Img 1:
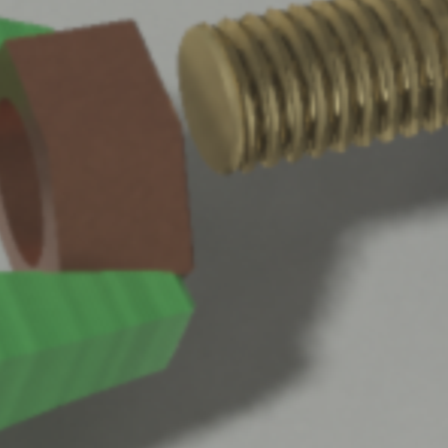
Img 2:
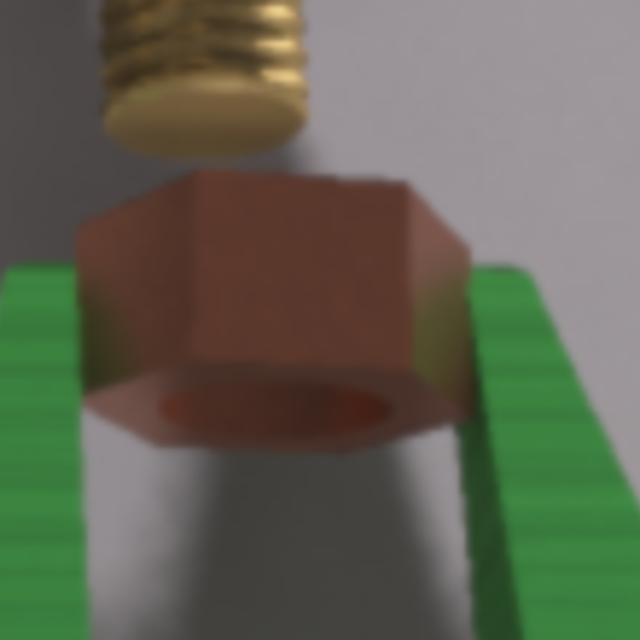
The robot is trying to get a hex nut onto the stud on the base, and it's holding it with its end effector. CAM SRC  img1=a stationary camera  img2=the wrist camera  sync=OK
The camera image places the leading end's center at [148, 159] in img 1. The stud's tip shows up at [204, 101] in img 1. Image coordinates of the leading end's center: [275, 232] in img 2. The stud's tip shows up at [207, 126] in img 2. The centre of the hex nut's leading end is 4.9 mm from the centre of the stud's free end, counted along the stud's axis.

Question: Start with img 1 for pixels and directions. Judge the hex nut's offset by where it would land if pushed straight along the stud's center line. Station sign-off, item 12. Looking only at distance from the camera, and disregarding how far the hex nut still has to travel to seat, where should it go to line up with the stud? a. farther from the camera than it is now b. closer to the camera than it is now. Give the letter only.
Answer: a

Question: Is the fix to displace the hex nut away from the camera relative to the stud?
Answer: Yes

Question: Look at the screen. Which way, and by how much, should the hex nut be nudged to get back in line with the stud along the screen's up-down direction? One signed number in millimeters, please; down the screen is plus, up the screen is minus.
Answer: -2.8 mm

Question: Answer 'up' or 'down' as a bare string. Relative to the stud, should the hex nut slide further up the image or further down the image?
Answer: up

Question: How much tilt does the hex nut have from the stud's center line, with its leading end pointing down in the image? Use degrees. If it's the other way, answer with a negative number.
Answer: 2
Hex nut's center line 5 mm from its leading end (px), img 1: [71, 172]
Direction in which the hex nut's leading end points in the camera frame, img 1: [0.98, -0.15, 0.14]
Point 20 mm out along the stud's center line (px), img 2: [222, 553]
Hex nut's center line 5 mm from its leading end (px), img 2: [275, 336]
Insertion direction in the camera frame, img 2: [0.00, -0.96, 0.27]
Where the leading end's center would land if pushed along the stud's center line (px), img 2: [270, 132]
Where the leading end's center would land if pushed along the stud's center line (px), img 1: [221, 143]

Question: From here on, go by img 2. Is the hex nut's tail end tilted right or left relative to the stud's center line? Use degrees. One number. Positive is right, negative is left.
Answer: -3

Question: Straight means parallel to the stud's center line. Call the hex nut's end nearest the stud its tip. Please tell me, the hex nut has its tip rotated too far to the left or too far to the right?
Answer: Too far to the right.

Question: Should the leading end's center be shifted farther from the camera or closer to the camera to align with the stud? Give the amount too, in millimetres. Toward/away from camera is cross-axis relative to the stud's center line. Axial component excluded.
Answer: Closer, 1.1 mm

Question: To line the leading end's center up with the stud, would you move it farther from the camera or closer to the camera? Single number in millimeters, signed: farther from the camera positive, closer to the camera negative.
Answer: -1.1
